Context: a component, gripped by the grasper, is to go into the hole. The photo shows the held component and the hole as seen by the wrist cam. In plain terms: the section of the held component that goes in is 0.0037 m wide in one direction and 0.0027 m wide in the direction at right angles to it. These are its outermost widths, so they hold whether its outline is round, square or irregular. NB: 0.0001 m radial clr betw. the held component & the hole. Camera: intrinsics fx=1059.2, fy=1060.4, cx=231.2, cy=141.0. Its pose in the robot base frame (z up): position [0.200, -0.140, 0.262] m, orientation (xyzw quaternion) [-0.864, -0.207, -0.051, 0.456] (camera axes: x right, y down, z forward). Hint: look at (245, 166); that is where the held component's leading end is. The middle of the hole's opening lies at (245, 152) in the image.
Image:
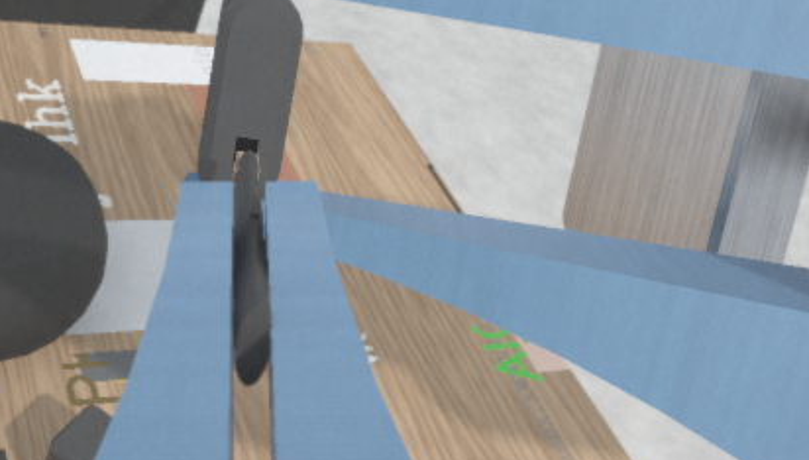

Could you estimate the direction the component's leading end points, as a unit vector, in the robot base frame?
[-0.18, 0.90, -0.41]

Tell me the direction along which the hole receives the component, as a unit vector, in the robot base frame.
[-0.18, 0.90, -0.41]

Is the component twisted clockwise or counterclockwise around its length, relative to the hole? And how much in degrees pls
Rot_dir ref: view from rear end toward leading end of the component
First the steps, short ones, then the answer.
Across its leading end, its midline runs from (234, 164) to (255, 168)
Matched to the hole, that would run from (234, 164) to (255, 168)
So it's rolled about 0°
So: 0°

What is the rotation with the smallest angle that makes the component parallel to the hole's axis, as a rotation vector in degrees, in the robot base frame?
[0, 0, 0]

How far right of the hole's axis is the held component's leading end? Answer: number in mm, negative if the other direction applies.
-0.1
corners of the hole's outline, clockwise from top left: (236, 136), (259, 139), (254, 169), (232, 165)
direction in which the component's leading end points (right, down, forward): [0.00, -0.21, 0.98]
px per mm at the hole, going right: 7.6

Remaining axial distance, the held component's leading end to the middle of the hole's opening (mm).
Hard to tell from nearly end-on: about 0 to 13 mm. A side view would settle it.
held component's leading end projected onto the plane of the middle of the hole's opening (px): (244, 152)
